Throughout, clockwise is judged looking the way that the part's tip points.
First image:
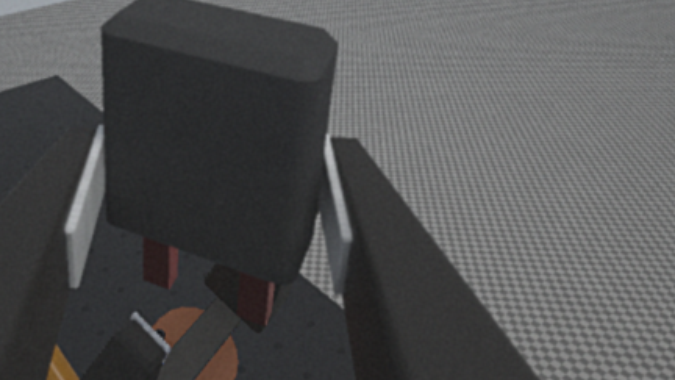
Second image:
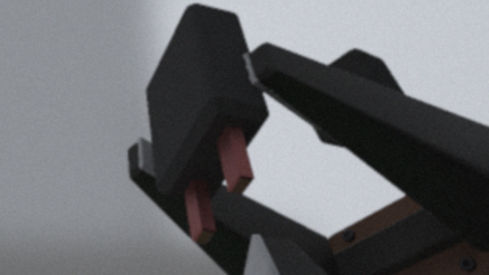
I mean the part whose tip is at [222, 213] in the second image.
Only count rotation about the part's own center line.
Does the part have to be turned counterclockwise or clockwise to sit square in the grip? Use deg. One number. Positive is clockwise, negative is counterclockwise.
-22
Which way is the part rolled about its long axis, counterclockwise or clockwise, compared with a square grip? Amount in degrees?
22° clockwise
